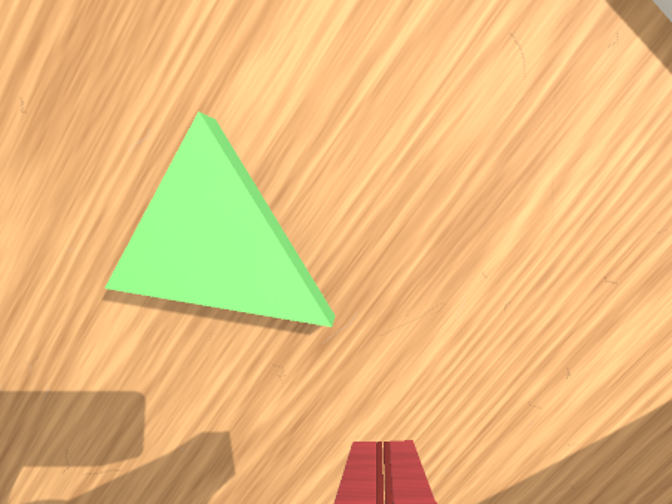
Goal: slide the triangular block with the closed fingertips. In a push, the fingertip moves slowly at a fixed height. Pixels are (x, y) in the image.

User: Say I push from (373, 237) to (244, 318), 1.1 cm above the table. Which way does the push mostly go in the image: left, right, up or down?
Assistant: left

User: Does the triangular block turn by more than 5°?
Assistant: Yes.
